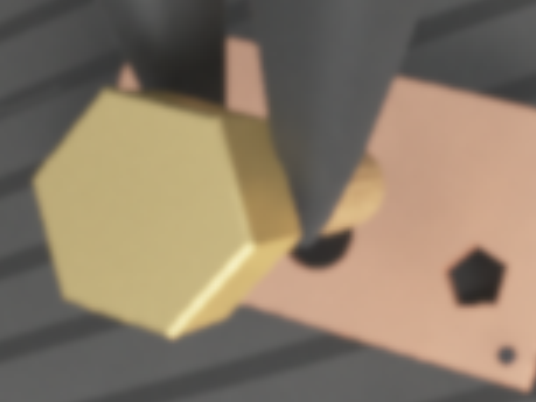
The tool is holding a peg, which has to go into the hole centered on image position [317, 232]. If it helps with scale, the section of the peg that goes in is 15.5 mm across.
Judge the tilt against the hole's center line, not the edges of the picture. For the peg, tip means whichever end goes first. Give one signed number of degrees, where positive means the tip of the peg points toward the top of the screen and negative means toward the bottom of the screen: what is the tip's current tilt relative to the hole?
9
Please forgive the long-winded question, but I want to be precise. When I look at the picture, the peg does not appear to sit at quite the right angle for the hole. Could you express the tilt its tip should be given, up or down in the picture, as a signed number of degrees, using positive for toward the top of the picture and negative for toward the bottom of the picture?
-9°
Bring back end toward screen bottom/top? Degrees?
Toward screen top, 9°
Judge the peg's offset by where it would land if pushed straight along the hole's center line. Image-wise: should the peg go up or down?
Down
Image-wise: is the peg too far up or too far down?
Too far up
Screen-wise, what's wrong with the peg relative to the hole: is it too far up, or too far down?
It's too far up on the screen.
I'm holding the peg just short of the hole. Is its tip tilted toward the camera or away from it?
Away from the camera.
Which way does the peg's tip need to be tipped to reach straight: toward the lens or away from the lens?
Toward the lens, by 3°.
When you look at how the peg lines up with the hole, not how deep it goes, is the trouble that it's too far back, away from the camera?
No
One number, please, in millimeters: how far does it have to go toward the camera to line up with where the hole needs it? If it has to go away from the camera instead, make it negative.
-9.4 mm
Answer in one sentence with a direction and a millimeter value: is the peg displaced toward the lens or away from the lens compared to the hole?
It is displaced 9.4 mm toward the lens.
